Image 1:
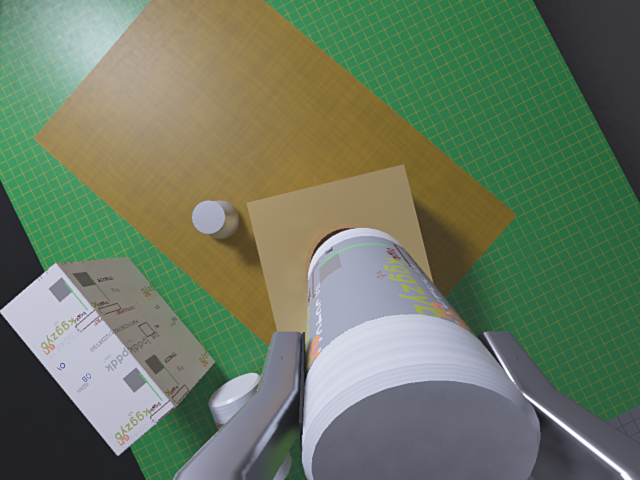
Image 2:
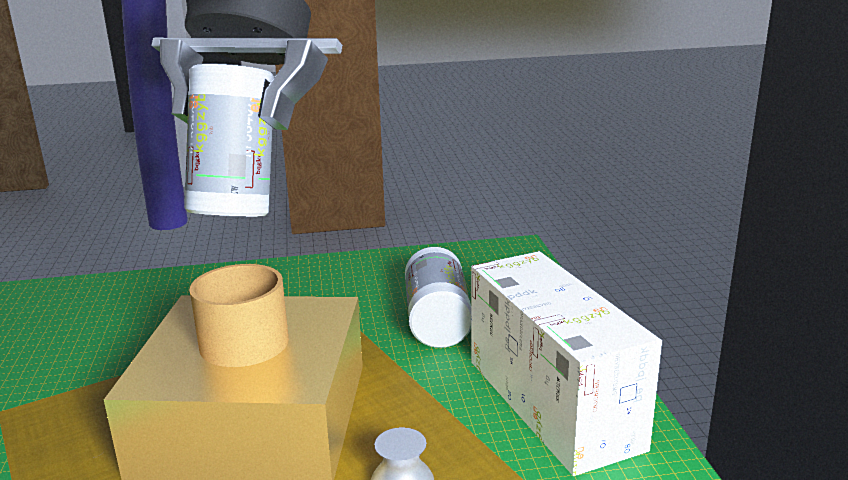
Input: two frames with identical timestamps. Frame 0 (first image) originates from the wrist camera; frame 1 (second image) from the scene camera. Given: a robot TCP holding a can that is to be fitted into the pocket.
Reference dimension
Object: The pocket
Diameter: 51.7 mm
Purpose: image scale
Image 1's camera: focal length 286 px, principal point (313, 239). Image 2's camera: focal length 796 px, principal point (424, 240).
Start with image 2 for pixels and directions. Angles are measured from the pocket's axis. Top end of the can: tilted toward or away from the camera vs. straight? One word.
away
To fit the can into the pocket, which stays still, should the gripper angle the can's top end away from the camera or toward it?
Angle the top end 18 degrees toward the camera.
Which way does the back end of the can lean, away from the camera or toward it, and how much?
Away from the camera, 18 degrees.
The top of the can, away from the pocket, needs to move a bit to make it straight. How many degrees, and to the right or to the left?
10° to the left
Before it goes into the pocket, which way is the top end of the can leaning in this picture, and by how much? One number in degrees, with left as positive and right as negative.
-10°
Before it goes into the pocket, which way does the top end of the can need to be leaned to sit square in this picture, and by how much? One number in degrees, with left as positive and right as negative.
10°
